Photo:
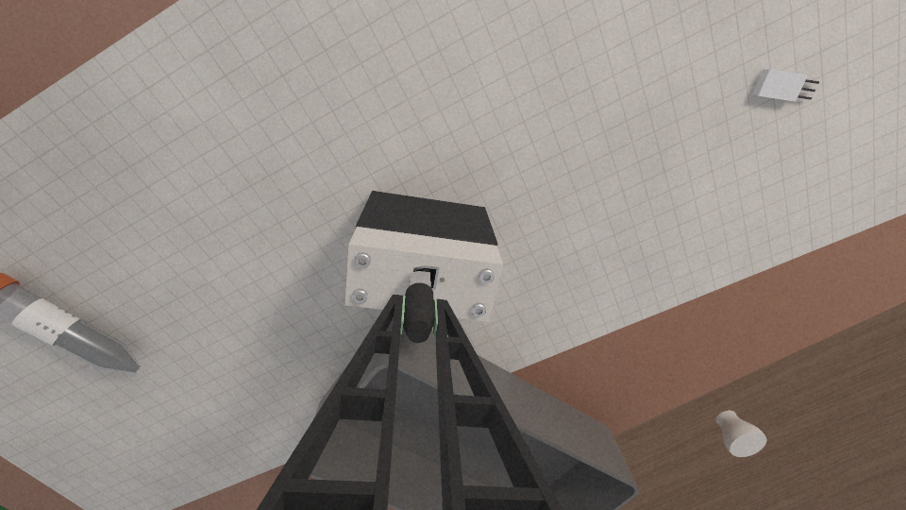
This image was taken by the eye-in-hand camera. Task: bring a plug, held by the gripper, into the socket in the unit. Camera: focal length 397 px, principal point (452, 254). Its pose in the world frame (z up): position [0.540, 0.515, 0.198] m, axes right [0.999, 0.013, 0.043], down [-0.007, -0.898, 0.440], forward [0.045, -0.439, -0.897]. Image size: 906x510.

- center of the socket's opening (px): (425, 277)
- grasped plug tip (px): (419, 280)
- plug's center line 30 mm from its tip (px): (418, 328)
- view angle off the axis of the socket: 29 degrees
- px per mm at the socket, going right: 2.6
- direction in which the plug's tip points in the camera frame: [-0.07, -0.44, 0.89]
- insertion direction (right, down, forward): [-0.04, -0.44, 0.90]
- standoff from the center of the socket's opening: 1.2 mm
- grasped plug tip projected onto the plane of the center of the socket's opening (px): (419, 278)
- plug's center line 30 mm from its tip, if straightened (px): (415, 328)
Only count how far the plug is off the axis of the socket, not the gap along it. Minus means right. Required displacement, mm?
-2.2 mm
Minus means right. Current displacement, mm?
2.2 mm
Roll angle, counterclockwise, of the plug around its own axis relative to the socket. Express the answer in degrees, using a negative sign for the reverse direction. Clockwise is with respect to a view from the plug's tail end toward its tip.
0
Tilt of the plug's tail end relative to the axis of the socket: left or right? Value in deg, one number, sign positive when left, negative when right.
-2
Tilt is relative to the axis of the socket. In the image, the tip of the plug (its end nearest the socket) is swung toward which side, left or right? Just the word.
left
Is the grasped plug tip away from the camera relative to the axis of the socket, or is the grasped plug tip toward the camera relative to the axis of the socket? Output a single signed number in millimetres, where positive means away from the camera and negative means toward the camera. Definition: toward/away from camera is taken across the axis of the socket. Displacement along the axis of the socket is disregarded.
0.5
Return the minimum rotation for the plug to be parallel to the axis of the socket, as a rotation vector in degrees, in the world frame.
[0, -2, 0]
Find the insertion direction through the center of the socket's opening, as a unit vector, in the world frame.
[0.00, 0.00, -1.00]
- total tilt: 2 degrees
